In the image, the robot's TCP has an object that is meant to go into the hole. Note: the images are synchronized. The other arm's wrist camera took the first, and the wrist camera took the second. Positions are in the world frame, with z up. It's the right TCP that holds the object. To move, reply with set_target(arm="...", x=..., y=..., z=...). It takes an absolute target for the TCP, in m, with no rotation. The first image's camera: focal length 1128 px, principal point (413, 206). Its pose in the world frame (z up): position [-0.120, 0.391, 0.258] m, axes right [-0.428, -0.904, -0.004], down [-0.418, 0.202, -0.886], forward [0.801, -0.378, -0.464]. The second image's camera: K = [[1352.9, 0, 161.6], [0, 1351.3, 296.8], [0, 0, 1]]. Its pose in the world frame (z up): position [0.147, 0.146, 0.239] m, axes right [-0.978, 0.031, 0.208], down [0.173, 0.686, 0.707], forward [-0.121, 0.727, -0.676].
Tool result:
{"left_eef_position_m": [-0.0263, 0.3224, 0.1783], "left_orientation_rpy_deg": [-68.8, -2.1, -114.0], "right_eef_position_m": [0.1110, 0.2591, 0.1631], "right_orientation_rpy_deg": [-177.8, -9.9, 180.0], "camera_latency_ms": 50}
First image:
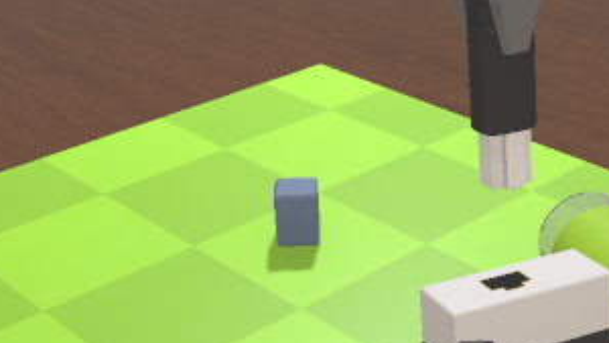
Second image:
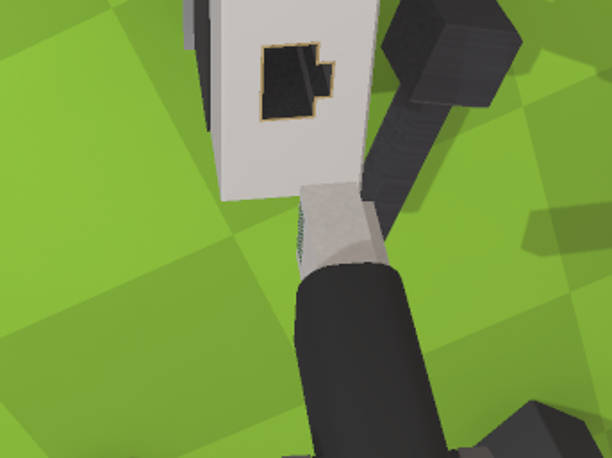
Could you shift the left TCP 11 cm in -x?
set_target(arm="left", x=-0.1363, y=0.3224, z=0.1783)
